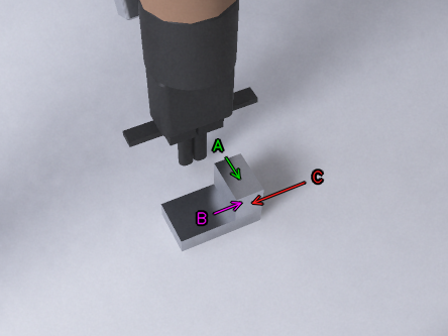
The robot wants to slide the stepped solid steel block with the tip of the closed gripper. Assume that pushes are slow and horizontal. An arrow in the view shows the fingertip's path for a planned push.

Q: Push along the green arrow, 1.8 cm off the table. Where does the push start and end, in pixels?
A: From (226, 157) to (239, 178)

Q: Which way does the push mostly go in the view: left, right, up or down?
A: down

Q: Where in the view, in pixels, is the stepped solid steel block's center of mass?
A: (221, 202)

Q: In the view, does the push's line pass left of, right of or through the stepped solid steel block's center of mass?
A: Right of it

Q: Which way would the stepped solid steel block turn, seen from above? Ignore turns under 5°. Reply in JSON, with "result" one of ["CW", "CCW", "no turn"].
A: {"result": "CW"}
